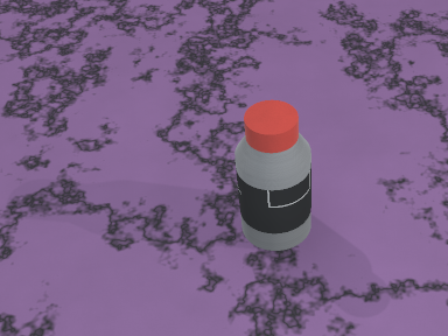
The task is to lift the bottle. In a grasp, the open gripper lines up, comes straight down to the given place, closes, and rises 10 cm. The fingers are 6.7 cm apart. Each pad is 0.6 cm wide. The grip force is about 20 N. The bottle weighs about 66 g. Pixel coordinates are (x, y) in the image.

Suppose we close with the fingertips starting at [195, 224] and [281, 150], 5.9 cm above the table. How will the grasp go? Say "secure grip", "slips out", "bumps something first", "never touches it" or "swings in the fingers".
bumps something first
